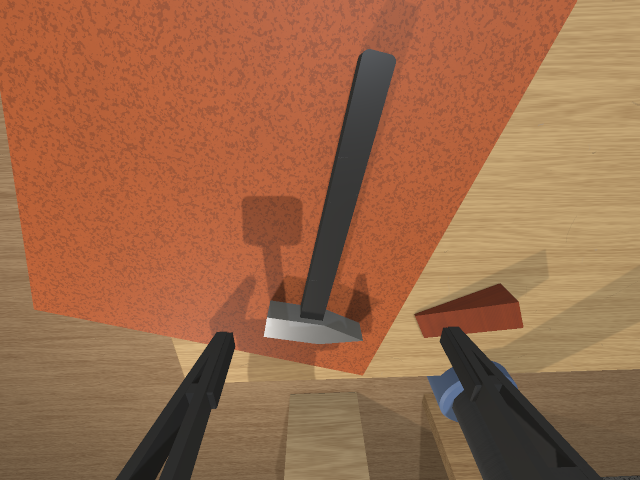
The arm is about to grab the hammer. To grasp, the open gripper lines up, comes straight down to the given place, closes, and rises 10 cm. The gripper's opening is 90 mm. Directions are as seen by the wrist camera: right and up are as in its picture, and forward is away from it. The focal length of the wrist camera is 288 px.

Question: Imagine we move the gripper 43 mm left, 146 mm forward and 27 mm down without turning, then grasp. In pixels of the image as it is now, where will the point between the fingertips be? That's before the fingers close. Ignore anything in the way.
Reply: [282, 313]

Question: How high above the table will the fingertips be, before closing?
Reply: 15 mm

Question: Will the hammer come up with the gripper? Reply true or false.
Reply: true
